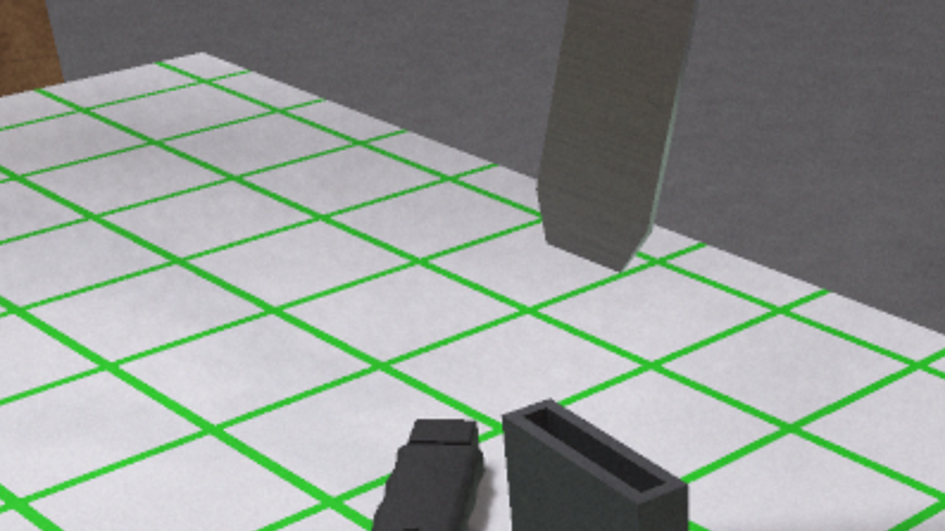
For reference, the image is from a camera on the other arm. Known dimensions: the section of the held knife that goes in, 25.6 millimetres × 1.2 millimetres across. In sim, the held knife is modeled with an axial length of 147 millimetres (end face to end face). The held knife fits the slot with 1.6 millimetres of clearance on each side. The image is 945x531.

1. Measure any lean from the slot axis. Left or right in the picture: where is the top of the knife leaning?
Right

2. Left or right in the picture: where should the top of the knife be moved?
Left

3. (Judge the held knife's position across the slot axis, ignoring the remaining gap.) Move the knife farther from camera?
No

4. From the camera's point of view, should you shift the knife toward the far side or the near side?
The near side

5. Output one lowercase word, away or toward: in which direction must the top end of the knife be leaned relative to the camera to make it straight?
toward

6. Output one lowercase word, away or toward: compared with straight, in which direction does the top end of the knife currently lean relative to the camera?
away
